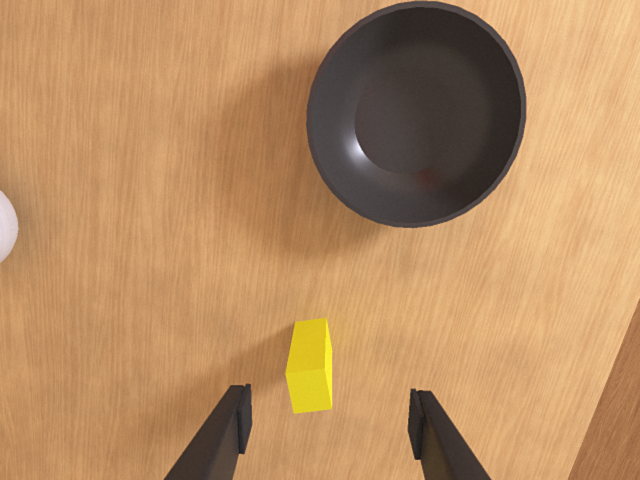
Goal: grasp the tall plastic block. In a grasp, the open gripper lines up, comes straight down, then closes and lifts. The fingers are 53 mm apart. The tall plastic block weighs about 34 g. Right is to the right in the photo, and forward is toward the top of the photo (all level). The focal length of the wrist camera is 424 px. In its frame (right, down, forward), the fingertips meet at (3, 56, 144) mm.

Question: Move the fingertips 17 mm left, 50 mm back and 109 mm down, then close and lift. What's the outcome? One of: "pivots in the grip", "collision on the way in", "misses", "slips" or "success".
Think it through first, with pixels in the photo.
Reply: Open fingertips: (259, 360) and (345, 363)
Their height above the table: 41 mm
Way in: clear.
The fingers overlap it by 24 mm from their tips.
Width at the pads: 24 mm
Once gripped, the pads press on it head-on.
Weight: about 34 g
Center of mass: (311, 360), 5 mm horizontally from the middle of where it's gripped
The pads can hold that.
Answer: success
